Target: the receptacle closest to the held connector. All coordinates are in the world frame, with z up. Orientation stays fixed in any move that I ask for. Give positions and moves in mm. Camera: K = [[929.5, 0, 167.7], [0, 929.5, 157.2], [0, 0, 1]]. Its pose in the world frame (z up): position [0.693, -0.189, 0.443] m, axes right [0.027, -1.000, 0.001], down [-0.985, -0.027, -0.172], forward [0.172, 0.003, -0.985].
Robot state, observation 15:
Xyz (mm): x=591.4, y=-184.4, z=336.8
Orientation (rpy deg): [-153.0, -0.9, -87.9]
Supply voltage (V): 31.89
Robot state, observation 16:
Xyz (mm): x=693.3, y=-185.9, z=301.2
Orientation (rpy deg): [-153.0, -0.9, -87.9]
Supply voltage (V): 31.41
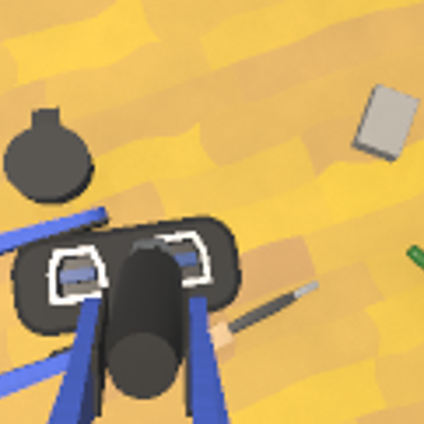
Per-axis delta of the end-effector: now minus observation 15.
x=101.9, y=-1.5, z=-35.6
